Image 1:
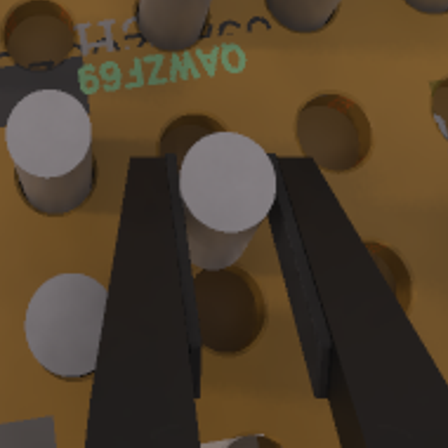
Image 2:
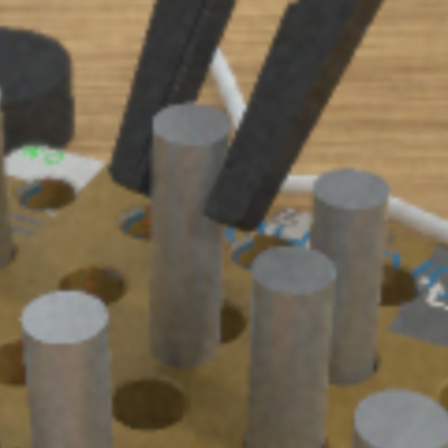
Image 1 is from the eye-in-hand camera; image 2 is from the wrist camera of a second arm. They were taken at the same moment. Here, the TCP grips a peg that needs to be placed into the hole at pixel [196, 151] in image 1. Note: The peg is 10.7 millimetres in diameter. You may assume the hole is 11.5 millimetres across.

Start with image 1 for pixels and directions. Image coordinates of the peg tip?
[211, 229]
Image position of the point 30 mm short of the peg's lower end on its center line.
[222, 195]
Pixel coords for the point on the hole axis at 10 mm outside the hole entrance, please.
[202, 139]
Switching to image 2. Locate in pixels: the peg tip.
[183, 344]
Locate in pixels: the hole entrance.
[148, 401]
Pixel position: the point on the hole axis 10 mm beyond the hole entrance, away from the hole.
[147, 348]
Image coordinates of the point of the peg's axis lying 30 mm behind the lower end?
[189, 183]
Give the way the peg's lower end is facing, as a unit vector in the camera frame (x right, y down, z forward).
[0.00, 0.82, 0.57]
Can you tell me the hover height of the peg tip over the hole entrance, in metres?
0.0026 m
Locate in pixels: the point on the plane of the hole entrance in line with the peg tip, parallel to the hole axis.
[184, 357]
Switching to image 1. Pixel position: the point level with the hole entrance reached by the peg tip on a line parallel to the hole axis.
[209, 231]
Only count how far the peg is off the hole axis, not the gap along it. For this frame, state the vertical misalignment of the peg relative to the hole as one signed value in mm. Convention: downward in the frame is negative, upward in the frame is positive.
-11.4 mm
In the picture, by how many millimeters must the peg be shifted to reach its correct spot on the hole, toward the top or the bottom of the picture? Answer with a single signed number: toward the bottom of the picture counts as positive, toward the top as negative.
-11.4 mm
